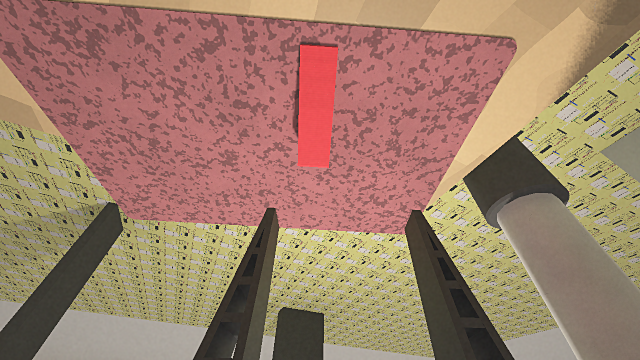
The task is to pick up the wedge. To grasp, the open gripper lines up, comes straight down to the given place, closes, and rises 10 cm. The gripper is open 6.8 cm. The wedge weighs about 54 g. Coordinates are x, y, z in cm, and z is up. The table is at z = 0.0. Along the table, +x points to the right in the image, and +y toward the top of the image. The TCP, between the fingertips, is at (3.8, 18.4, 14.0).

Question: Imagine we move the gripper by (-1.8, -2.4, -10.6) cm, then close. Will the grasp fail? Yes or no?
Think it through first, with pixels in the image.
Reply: Open fingertips: (277, 138) and (353, 139)
Their height above the table: 3.3 cm
Way in: clear.
Between the pads: nothing. They close 0.4 cm short of it.
Answer: Yes

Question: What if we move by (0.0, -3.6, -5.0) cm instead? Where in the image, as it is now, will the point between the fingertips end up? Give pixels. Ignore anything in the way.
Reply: (336, 194)

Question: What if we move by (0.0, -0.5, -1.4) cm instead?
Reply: (340, 204)

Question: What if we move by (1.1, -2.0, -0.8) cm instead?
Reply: (357, 228)

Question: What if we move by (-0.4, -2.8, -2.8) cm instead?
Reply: (332, 210)

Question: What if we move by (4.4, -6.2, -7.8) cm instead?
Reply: (382, 191)

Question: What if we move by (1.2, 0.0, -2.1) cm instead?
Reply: (361, 189)

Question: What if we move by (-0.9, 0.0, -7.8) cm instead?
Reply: (326, 133)
